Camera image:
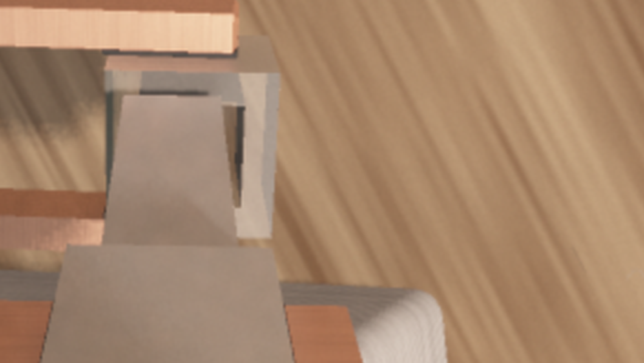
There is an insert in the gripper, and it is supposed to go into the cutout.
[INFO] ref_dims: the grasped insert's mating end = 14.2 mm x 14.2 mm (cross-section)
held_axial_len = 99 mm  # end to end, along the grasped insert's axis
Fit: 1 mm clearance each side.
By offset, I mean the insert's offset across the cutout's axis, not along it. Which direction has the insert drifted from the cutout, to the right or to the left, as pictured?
It has drifted to the left.
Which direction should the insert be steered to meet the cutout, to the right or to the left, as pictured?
It should be steered to the right.
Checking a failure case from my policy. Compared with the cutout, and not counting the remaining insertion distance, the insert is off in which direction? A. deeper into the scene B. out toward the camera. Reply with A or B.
B
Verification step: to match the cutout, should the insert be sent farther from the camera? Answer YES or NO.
YES
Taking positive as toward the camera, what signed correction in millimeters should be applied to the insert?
-4 mm
